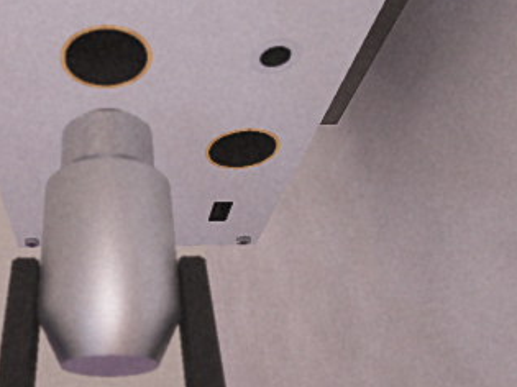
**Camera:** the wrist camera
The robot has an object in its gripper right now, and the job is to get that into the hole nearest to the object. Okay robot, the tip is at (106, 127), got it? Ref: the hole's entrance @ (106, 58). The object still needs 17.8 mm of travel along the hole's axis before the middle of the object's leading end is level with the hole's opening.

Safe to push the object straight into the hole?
Yes. It's lined up and straight, so push it straight in.
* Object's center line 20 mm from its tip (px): (108, 222)
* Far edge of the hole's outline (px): (106, 85)
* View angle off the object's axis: 54°
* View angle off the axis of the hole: 47°
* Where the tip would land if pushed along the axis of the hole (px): (106, 58)
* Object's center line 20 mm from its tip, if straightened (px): (108, 222)
